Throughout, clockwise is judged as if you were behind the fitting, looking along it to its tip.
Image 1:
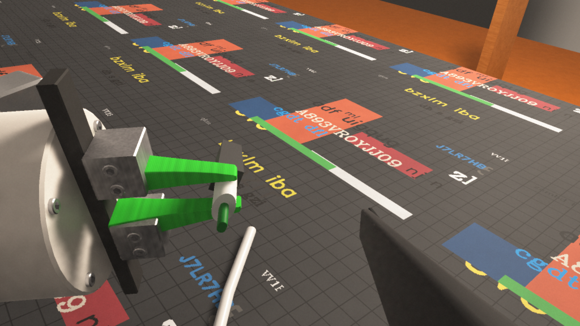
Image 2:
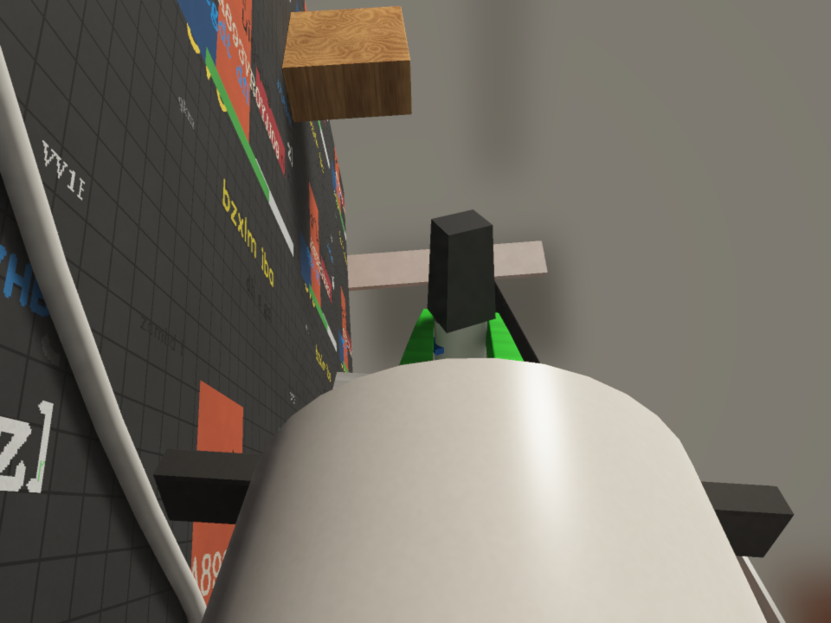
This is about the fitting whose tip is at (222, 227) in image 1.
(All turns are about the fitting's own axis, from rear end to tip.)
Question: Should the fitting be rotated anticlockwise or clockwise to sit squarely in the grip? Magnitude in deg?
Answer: Clockwise, 25 degrees
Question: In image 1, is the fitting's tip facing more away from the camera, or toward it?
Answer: Toward
